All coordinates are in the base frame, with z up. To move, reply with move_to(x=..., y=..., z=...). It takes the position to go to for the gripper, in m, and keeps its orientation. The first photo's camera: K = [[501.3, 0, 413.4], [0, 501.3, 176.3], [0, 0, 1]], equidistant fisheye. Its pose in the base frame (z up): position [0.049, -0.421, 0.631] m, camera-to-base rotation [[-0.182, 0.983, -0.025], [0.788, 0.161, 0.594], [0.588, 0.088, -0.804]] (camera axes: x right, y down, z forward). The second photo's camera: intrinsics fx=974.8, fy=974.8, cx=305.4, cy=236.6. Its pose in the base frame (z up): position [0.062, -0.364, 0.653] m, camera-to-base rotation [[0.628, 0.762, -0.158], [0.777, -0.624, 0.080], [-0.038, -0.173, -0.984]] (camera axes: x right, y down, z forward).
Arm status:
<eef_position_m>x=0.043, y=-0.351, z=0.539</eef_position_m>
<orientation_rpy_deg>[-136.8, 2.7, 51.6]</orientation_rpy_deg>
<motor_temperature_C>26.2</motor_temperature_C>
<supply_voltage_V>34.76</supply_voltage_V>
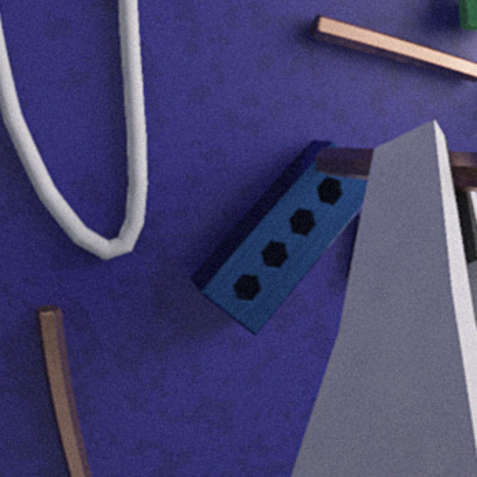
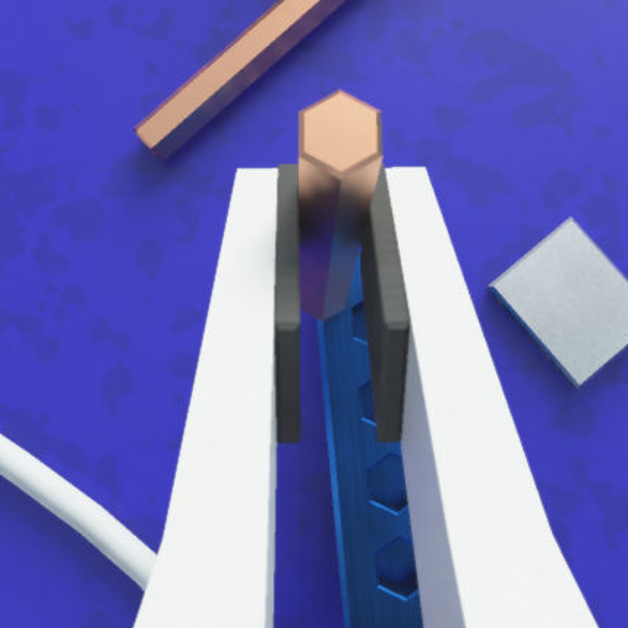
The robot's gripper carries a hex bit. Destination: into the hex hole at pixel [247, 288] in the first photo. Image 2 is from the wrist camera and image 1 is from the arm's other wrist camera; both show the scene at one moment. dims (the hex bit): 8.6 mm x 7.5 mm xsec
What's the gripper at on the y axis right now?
-0.351
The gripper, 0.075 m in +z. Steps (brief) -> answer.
Now at x=0.043, y=-0.351, z=0.539
Move by x=0.000, y=0.000, z=0.075
x: 0.043 + 0.000 = 0.043
y: -0.351 + 0.000 = -0.351
z: 0.539 + 0.075 = 0.614
Answer: move_to(x=0.043, y=-0.351, z=0.614)
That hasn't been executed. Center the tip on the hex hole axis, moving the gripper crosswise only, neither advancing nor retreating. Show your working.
Now at x=0.043, y=-0.351, z=0.539
Move by x=0.041, y=-0.017, z=0.000
x: 0.043 + 0.041 = 0.084
y: -0.351 - 0.017 = -0.368
z: 0.539 + 0.000 = 0.539
Answer: move_to(x=0.084, y=-0.368, z=0.539)
